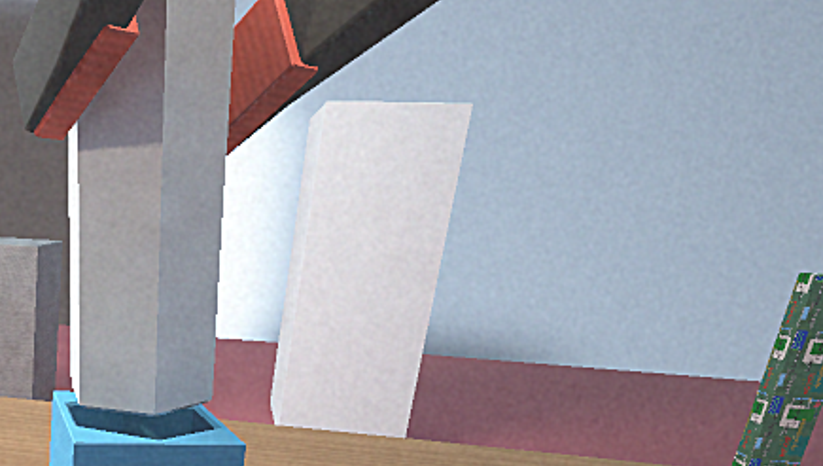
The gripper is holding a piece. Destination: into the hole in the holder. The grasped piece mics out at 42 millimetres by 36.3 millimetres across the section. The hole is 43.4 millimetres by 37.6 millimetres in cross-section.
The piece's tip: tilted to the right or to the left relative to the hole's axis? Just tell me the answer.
right

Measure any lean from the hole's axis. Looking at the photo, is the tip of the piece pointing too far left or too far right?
It's pointing too far right.

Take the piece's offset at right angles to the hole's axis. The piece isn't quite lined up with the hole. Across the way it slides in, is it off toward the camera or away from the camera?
away

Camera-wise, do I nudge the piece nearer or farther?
nearer

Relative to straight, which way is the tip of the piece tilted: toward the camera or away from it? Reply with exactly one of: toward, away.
away

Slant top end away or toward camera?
away
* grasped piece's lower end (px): (138, 394)
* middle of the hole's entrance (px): (139, 414)
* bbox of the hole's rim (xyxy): [69, 395, 214, 437]
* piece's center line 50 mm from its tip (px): (142, 211)
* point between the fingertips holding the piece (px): (127, 110)
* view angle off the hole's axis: 74 degrees
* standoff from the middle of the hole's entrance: 4.1 mm
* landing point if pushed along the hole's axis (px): (137, 408)
